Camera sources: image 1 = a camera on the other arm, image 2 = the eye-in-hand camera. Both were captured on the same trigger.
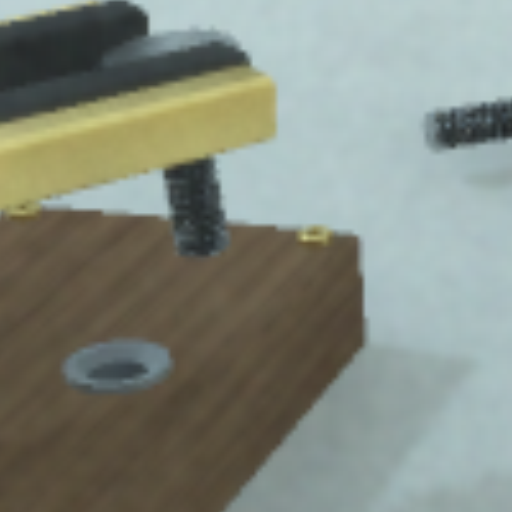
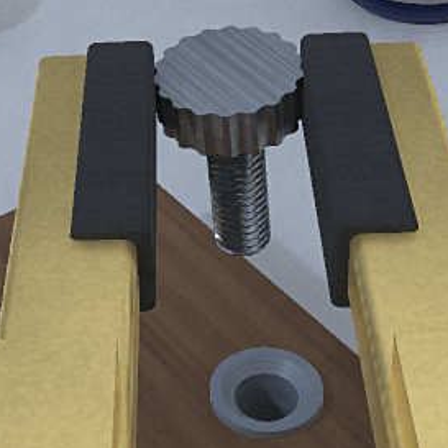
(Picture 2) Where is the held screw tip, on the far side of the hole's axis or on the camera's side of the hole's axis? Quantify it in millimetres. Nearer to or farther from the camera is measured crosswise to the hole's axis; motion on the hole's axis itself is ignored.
16.8 mm to the far side

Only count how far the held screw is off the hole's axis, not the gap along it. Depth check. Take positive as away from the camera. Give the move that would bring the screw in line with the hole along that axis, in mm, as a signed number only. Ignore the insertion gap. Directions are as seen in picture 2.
-16.8

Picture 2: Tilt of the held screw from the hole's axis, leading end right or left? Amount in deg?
3 deg right

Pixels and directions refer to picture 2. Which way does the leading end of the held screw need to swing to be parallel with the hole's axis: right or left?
Left

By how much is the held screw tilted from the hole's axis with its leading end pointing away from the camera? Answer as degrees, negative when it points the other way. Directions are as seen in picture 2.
4

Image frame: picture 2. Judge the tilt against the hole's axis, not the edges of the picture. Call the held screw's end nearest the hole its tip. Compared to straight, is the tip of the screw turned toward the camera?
No

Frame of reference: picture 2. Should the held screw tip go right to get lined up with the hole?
Yes
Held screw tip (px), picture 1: (203, 248)
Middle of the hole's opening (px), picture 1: (116, 362)
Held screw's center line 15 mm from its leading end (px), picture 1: (185, 151)
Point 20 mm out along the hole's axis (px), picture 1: (101, 232)
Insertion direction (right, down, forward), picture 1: [0.05, 0.89, 0.44]
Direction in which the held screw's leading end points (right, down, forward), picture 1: [0.13, 0.89, 0.44]
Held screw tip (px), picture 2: (242, 238)
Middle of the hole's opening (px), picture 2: (266, 388)
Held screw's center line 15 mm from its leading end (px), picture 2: (235, 157)
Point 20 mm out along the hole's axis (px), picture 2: (264, 277)
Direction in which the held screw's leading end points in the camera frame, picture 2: [0.15, 0.78, 0.60]
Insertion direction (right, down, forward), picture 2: [0.10, 0.82, 0.56]
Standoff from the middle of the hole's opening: 12.1 mm
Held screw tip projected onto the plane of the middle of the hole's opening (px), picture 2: (244, 301)
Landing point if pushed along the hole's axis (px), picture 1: (210, 325)
